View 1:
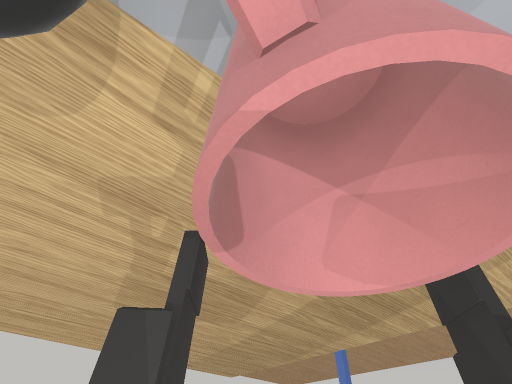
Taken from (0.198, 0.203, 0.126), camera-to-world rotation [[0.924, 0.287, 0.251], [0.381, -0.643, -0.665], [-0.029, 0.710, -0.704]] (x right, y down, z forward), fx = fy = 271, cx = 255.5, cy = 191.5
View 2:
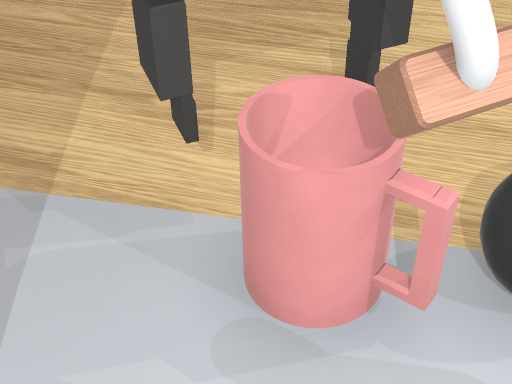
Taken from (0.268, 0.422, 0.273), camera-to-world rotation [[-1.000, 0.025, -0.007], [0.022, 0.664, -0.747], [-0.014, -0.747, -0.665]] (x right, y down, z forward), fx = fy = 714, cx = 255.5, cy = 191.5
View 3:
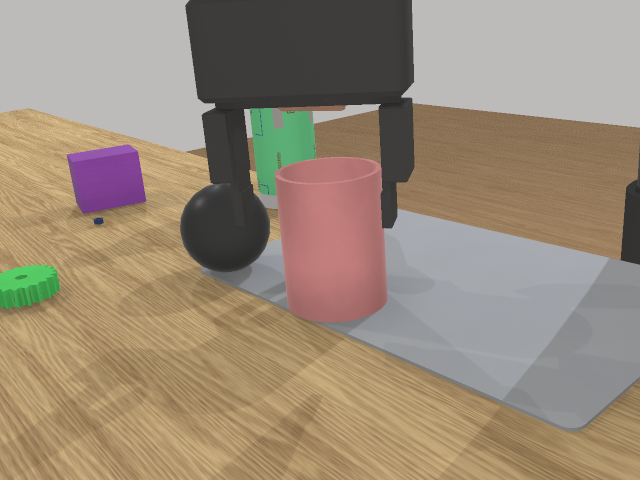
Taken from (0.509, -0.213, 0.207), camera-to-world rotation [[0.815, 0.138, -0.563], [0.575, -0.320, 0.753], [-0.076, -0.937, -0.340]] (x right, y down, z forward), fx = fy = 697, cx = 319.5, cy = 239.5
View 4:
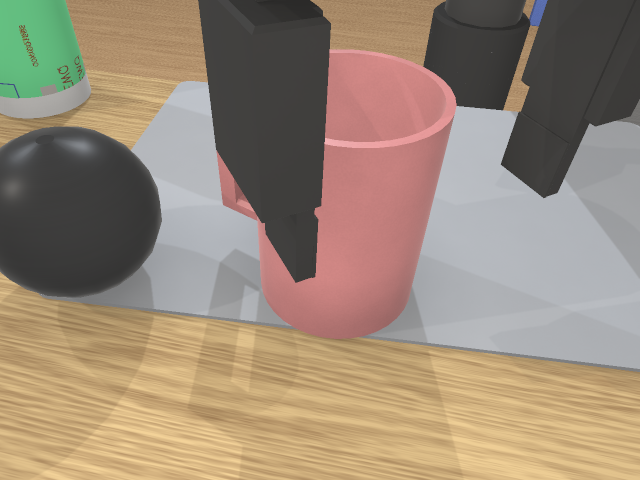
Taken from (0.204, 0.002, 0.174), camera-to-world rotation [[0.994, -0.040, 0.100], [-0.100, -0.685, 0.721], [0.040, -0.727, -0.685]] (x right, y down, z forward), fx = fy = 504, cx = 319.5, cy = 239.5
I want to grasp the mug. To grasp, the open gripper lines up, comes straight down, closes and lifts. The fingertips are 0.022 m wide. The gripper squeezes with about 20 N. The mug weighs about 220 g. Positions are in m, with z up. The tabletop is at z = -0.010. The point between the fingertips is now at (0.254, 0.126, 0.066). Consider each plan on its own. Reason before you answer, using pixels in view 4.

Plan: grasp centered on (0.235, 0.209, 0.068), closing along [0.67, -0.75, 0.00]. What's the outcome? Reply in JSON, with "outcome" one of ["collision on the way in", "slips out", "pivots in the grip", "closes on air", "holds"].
Open fingertips: (265, 60) and (417, 130)
Their height above the table: 0.078 m
Way in: a finger hits the mug at (437, 76).
Answer: {"outcome": "collision on the way in"}

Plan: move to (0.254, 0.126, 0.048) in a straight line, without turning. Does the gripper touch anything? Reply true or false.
Path of the gripper's tip: (420, 213) to (411, 252)
Height above the table: 0.076 m to 0.058 m
Nothing is in the way.
Answer: false

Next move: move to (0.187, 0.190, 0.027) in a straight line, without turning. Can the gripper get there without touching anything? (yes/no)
Path of the gripper's tip: (420, 213) to (230, 194)
Height above the table: 0.076 m to 0.037 m
After 0.030 m, a finger hits the mug at (431, 162).
Answer: no

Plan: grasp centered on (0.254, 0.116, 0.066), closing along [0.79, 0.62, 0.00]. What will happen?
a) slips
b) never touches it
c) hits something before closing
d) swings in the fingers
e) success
Open fingertips: (325, 306) and (499, 179)
Their height above the table: 0.076 m
Way in: clear.
Between the pads: nothing. They close 0.004 m to the side of it.
Answer: b

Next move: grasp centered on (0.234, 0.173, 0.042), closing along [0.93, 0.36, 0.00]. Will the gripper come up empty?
Open fingertips: (238, 215) and (422, 163)
Their height above the table: 0.052 m
Way in: clear.
The fingers overlap it by 0.047 m from their tips.
Width at the pads: 0.073 m
Once gripped, the pads press on it head-on.
Weight: about 220 g
Center of mass: (329, 204), 0.005 m horizontally from the middle of where it's gripped
The pads can hold that.
Answer: No

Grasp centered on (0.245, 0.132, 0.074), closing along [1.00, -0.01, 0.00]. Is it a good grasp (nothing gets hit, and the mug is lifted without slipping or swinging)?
Open fingertips: (255, 187) and (521, 180)
Their height above the table: 0.084 m
Way in: clear.
The fingers overlap it by 0.014 m from their tips.
They meet a corner or a slope.
That's too steep for friction to hold.
Answer: No.
